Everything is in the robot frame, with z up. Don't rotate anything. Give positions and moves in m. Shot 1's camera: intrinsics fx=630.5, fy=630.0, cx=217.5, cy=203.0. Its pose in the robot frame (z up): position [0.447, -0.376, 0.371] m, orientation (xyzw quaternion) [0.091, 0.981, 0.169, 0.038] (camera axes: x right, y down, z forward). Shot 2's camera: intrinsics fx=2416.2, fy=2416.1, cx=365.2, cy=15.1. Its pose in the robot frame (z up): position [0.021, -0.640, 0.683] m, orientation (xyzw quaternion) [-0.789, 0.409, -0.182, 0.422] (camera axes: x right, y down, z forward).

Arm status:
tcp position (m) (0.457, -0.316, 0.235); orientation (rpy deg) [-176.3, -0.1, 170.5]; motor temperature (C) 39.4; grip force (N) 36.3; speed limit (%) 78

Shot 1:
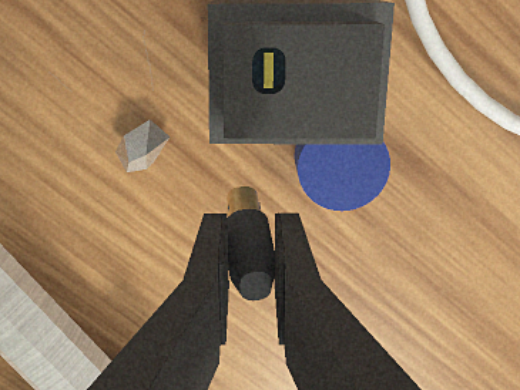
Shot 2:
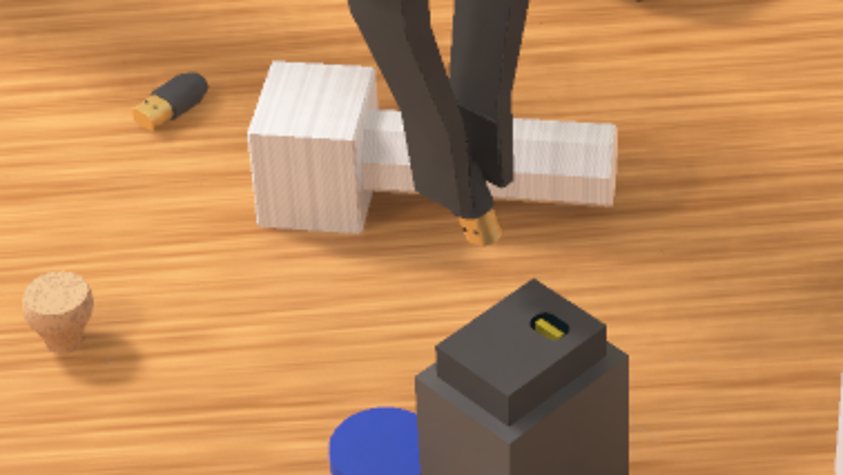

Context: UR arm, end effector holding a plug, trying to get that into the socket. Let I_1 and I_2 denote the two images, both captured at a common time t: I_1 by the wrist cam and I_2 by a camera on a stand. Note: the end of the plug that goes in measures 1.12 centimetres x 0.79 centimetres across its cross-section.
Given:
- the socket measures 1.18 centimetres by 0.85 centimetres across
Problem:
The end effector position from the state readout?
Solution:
(0.457, -0.316, 0.235)
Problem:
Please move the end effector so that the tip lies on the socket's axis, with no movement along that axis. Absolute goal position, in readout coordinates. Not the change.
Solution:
(0.445, -0.347, 0.235)
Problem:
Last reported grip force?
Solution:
36.3 N
